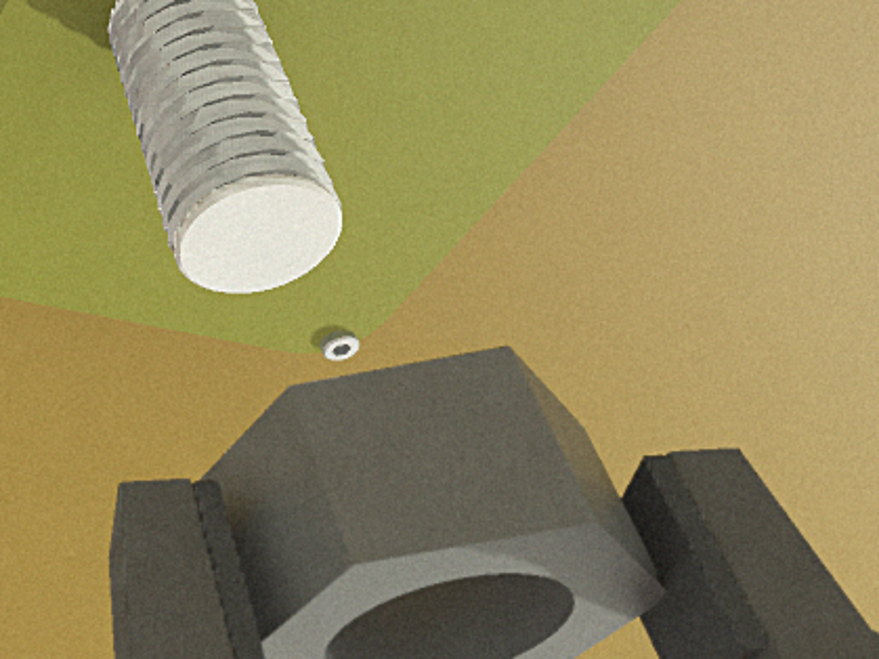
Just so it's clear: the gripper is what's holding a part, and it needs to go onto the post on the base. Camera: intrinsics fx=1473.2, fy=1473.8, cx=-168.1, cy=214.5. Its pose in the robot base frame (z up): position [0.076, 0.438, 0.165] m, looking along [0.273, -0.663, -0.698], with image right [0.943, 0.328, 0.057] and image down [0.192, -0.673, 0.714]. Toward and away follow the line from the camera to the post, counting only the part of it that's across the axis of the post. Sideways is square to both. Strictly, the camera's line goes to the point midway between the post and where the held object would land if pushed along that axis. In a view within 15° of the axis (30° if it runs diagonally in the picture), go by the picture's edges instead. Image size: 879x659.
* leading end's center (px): (379,461)
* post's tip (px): (258,241)
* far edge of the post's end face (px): (276,286)
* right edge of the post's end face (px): (337,214)
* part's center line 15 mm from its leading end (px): (438,611)
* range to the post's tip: 17.6 cm
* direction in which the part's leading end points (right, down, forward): [-0.10, -0.75, 0.66]
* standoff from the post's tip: 37.5 mm
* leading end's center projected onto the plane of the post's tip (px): (271,178)
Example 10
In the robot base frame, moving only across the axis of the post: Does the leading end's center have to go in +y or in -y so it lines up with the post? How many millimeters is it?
-y, 9.3 mm
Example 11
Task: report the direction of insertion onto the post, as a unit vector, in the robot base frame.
[0.00, 0.00, -1.00]
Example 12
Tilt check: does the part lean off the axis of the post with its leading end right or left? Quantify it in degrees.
left, 1°
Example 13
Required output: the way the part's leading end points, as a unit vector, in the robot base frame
[-0.05, 0.03, -1.00]
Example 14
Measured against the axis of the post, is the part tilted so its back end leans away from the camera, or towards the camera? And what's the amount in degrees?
away, 4°
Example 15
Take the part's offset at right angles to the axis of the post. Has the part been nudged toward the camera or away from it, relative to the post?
Toward it
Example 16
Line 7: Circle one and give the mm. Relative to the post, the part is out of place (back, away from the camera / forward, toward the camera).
Forward, toward the camera, 9.5 mm
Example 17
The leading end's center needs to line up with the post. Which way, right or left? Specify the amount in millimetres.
left, 3.6 mm
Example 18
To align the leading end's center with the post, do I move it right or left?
left
